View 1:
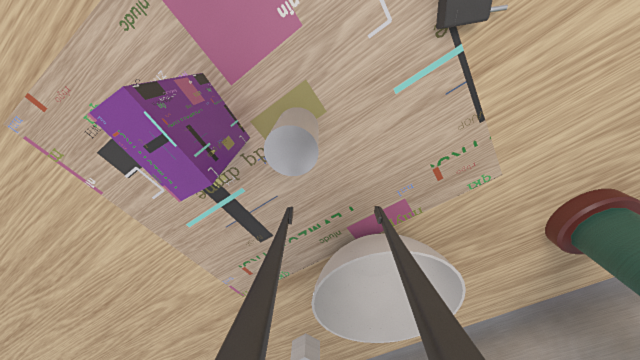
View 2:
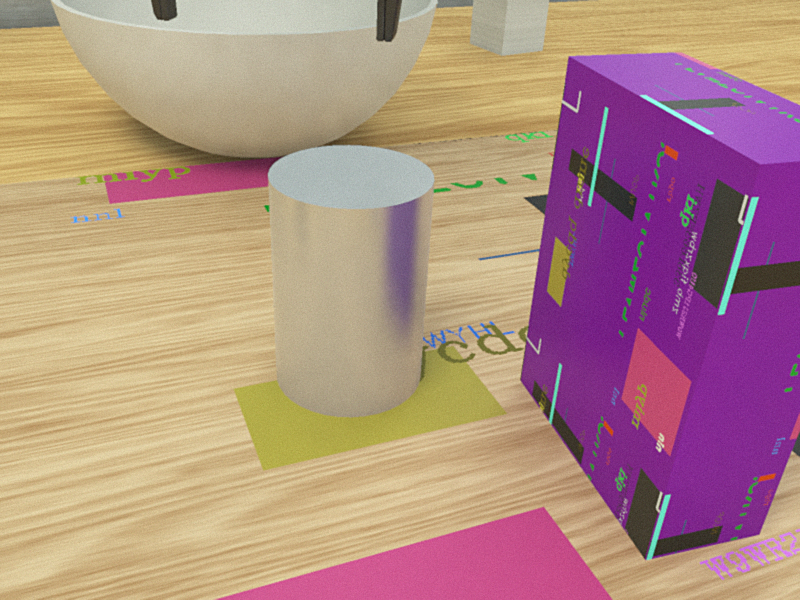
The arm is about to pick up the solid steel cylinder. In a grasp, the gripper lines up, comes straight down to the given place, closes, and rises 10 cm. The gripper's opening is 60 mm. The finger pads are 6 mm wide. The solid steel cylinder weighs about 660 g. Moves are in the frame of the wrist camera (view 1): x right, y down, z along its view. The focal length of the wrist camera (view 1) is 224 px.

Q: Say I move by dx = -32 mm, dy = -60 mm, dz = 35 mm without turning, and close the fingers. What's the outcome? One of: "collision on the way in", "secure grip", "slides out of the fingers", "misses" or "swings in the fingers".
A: secure grip
